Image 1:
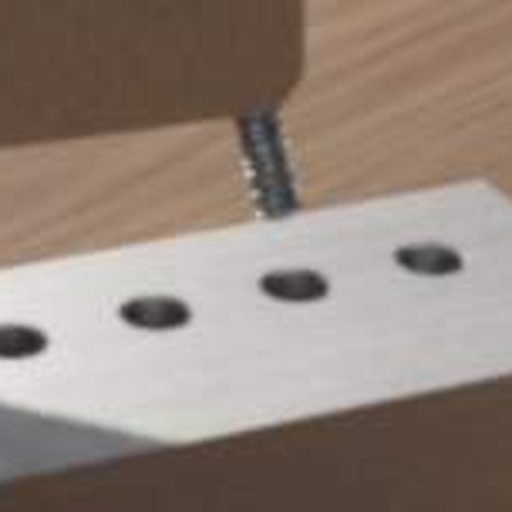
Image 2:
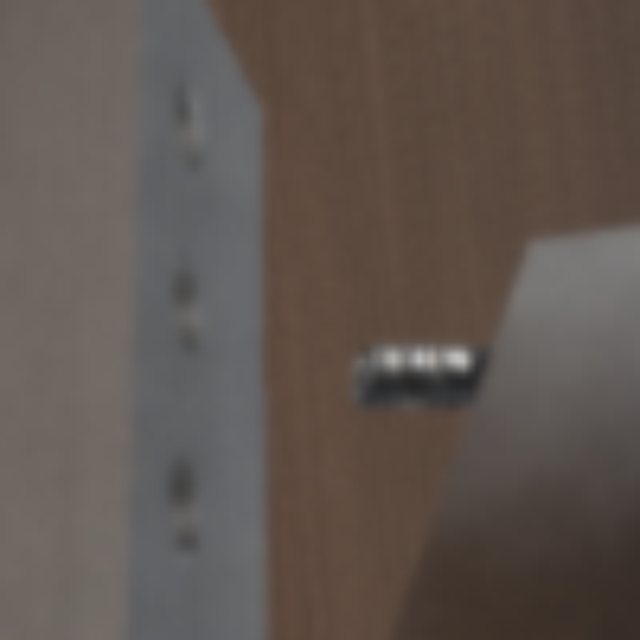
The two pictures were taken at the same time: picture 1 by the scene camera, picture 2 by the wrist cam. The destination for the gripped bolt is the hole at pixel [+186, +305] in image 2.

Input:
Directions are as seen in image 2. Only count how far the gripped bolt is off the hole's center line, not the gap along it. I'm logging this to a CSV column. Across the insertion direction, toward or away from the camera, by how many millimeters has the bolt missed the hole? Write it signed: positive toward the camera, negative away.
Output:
-1.9
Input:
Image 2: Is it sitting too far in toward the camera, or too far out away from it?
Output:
Too far out away from it
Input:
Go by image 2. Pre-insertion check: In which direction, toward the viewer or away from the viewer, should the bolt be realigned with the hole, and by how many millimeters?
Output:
Toward the viewer, 1.9 mm
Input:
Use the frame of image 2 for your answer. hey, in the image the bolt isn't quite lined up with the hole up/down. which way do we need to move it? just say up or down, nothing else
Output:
up
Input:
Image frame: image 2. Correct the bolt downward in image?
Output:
No
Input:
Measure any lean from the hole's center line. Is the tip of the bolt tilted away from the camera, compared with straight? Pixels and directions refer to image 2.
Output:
Yes
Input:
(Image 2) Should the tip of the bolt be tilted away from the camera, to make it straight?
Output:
No
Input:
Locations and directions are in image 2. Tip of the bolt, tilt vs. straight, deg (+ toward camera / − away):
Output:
-12°
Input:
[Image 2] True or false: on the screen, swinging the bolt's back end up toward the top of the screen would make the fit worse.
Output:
False
